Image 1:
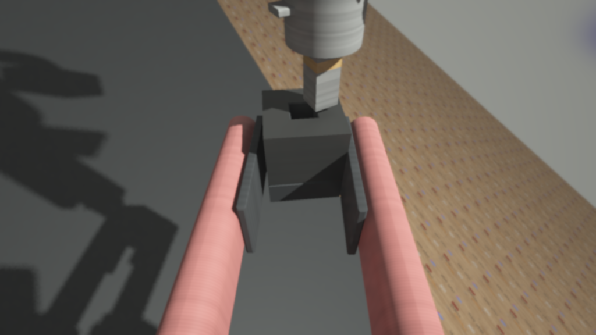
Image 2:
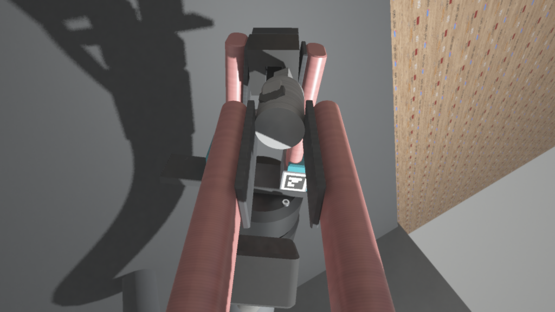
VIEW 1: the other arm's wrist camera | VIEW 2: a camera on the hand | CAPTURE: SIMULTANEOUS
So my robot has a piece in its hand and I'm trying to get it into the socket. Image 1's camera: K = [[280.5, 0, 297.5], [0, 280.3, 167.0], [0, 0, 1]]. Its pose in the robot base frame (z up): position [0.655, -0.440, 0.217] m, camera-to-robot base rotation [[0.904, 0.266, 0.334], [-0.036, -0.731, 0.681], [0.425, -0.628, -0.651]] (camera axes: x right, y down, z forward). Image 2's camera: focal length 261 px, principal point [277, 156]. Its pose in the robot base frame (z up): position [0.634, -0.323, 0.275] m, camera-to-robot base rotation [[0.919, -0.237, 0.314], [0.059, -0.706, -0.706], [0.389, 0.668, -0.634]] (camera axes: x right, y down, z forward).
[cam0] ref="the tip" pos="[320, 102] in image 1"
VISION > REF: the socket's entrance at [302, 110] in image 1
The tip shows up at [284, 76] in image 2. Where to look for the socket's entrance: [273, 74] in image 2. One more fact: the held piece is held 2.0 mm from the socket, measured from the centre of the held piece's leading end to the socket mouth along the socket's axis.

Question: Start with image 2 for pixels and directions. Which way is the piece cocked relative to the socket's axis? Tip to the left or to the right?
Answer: Right
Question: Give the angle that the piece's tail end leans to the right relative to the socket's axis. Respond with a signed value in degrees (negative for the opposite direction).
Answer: -1.6
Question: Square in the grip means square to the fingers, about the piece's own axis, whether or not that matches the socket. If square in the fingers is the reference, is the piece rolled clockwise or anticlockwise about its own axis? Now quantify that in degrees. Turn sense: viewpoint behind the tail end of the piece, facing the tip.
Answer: 21.8° anticlockwise
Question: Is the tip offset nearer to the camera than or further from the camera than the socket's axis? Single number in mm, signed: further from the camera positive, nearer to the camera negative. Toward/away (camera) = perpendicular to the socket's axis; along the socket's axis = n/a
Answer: -1
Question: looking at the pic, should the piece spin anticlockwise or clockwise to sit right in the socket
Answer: clockwise
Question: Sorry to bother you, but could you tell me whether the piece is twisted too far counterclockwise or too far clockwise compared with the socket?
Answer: Counterclockwise
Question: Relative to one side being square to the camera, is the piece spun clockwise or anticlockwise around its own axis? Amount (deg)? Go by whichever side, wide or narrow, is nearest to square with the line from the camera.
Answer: 25.8° anticlockwise
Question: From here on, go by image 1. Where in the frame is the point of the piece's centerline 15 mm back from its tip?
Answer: [322, 44]
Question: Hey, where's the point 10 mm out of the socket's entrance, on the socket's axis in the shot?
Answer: [303, 75]
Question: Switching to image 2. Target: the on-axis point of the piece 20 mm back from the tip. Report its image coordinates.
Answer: [281, 102]
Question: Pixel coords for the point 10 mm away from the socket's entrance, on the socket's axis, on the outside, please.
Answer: [272, 86]
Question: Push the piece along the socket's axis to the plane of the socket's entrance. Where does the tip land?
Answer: [284, 73]
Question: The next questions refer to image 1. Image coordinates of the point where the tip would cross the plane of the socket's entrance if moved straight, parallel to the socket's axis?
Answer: [319, 108]
